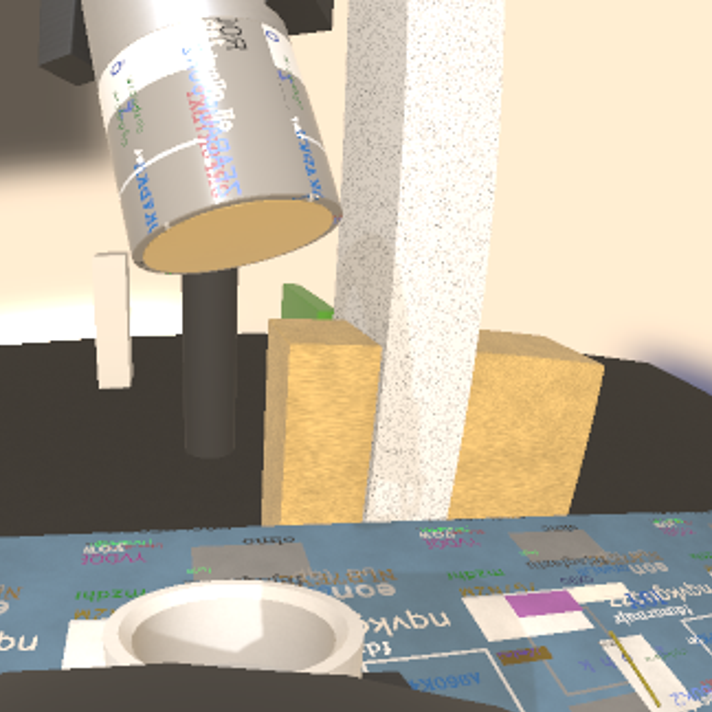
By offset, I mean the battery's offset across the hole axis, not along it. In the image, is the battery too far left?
No
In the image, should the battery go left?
Yes
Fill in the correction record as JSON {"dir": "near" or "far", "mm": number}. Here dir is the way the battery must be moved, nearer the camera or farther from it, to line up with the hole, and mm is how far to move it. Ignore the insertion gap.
{"dir": "near", "mm": 3.3}
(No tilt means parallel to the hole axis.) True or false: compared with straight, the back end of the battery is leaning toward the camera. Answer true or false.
false
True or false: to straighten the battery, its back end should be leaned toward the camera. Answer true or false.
true
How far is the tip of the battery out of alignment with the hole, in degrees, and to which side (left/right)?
12 degrees, right
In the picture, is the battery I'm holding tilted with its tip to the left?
No
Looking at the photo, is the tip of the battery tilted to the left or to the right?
To the right.
